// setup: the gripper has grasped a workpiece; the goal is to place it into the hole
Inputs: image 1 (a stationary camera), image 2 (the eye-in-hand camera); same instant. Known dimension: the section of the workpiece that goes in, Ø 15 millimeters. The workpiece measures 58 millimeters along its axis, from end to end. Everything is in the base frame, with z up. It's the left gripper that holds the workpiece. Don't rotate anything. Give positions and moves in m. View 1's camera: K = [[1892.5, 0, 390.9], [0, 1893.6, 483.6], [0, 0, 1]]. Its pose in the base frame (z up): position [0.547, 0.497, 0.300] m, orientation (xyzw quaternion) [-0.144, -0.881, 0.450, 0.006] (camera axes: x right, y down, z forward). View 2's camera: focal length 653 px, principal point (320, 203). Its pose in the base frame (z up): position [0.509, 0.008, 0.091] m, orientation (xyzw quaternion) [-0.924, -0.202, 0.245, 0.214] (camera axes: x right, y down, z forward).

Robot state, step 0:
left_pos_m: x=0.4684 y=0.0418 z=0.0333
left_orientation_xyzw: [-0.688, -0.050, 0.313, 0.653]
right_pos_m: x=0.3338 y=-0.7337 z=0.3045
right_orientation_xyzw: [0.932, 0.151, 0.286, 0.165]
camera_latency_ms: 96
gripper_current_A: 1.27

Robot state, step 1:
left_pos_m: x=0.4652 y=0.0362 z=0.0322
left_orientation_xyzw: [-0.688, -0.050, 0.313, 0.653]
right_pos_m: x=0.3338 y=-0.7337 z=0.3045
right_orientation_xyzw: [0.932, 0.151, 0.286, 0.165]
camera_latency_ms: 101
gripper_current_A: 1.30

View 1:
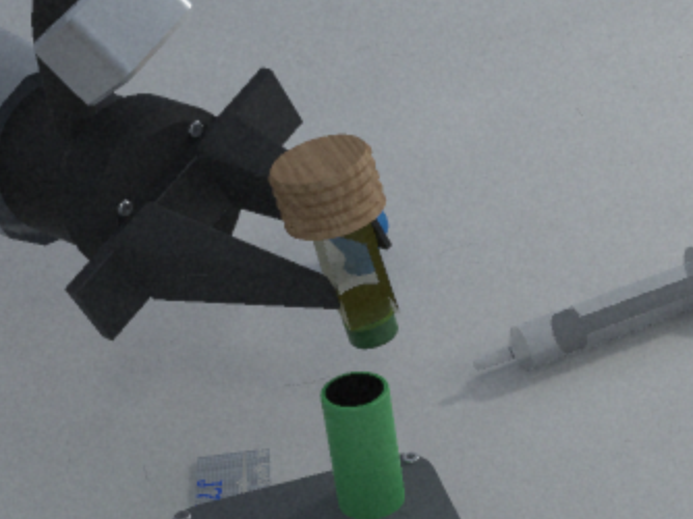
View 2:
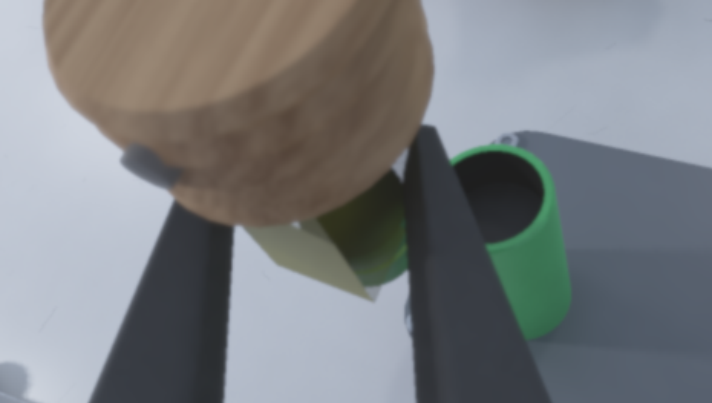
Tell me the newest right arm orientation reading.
[0.932, 0.151, 0.286, 0.165]
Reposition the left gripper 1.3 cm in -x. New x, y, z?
x=0.4522 y=0.0362 z=0.0322
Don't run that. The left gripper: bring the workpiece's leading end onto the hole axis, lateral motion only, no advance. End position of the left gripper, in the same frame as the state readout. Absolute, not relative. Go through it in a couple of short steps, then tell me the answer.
Now at x=0.4652 y=0.0362 z=0.0322
Move by x=0.0108 y=0.0156 z=0.0000
x: 0.4652 + 0.0108 = 0.4760
y: 0.0362 + 0.0156 = 0.0518
z: 0.0322 + 0.0000 = 0.0322
Answer: x=0.4760 y=0.0518 z=0.0322
